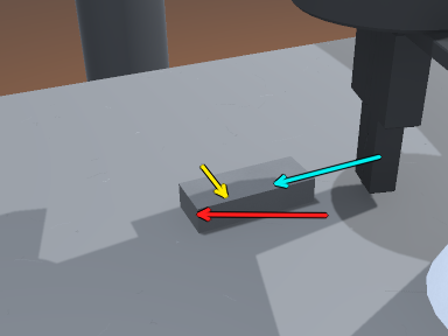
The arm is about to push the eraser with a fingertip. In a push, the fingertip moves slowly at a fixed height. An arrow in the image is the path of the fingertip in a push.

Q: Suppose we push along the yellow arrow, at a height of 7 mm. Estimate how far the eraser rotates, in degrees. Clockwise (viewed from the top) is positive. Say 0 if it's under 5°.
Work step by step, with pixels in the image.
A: The push goes from (202, 166) to (225, 195).
In the image, it goes mostly down.
The center of mass is at (247, 192).
The push's line passes left of the center of mass.
Pushing down, left of the center of mass, turns it counterclockwise.
Answer: -36
